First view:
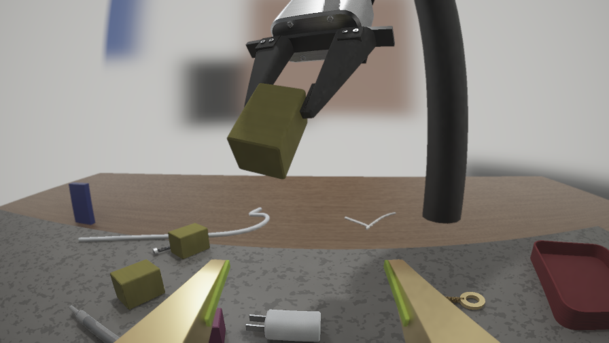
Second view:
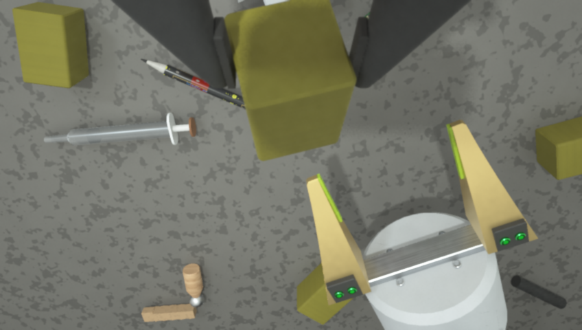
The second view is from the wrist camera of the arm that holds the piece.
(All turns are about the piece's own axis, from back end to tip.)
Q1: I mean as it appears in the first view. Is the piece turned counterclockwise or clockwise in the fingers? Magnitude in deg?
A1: 15° clockwise

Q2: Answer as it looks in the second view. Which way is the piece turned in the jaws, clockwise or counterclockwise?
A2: Counterclockwise

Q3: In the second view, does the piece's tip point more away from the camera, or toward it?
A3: Away

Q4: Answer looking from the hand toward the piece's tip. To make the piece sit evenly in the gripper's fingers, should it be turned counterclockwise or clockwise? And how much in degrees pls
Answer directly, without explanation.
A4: 15° clockwise

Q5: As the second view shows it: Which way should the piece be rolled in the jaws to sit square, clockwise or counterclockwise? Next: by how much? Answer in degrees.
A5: 15° clockwise

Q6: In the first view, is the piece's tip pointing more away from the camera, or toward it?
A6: Toward
